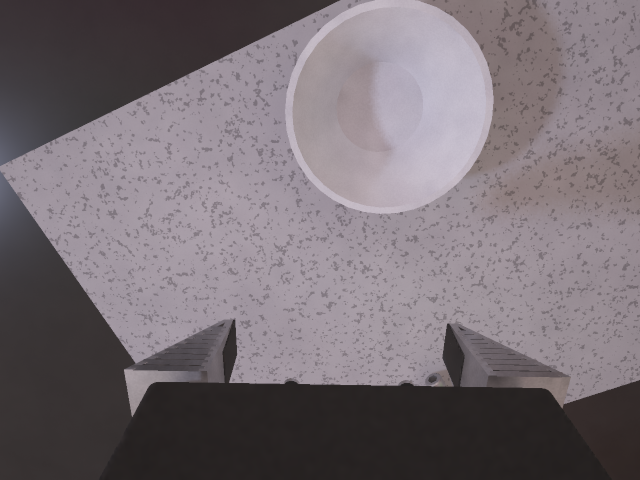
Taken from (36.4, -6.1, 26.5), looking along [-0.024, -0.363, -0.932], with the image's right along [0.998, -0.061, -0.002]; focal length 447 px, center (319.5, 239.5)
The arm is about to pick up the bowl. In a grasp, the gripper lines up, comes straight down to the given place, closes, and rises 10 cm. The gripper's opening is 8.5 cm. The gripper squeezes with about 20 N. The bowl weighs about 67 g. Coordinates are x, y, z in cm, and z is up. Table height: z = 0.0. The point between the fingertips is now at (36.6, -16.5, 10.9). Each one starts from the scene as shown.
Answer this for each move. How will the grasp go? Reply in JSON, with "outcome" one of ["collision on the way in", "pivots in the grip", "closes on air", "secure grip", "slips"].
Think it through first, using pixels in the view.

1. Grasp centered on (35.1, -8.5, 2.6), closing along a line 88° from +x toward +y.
Open fingertips: (292, 25) and (301, 196)
Their height above the table: 2.6 cm
Way in: clear.
The fingers overlap it by 1.3 cm from their tips.
They meet a corner or a slope.
That's too steep for friction to hold.
Answer: {"outcome": "slips"}

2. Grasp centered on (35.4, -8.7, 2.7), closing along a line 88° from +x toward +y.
Open fingertips: (300, 30) and (308, 200)
Their height above the table: 2.7 cm
Way in: clear.
The fingers overlap it by 1.2 cm from their tips.
They meet a corner or a slope.
That's too steep for friction to hold.
Answer: {"outcome": "slips"}
